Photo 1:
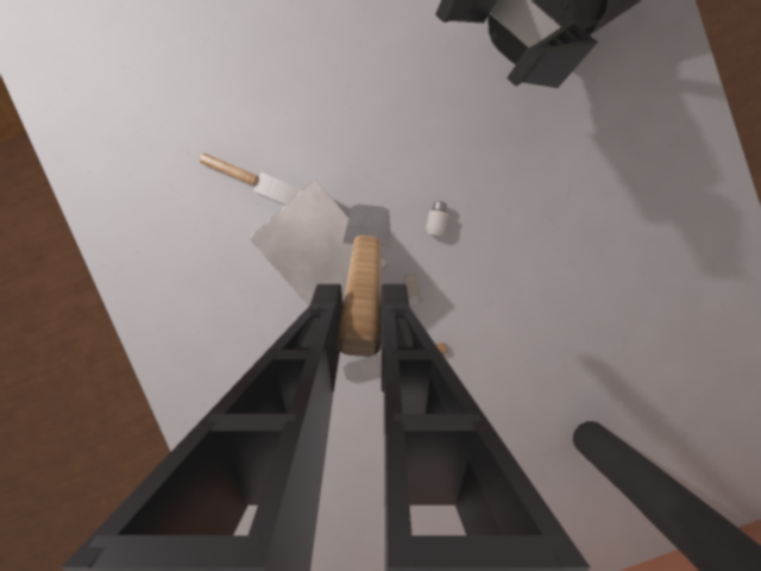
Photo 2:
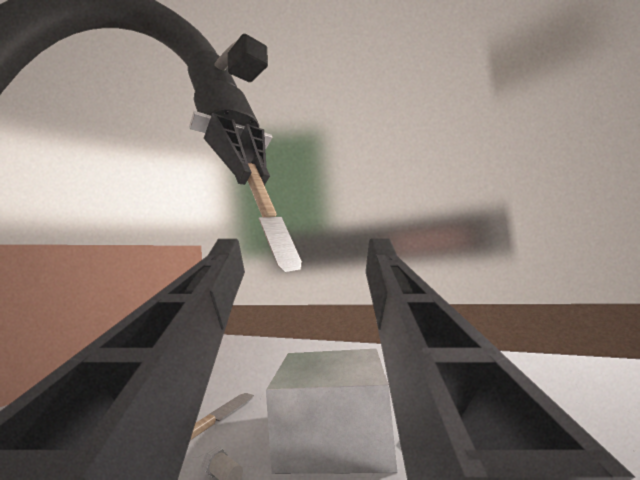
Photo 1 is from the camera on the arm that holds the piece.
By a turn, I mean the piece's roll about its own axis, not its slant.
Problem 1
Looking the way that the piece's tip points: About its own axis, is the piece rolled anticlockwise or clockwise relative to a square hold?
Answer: Clockwise
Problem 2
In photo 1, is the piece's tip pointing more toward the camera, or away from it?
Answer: Away
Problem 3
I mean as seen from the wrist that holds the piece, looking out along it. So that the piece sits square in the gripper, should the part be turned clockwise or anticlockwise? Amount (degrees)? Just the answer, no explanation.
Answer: 6° anticlockwise
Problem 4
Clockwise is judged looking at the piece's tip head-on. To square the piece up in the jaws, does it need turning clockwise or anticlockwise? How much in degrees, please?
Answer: 6° clockwise
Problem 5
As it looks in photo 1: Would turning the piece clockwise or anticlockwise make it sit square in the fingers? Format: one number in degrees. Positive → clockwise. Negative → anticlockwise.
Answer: -6
